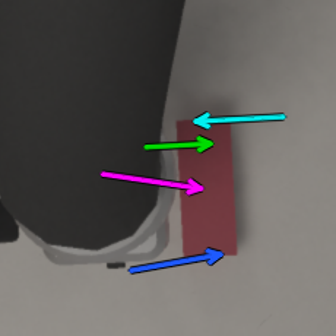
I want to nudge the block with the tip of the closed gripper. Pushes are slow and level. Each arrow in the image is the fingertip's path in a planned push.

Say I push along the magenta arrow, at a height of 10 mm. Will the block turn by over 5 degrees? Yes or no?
No
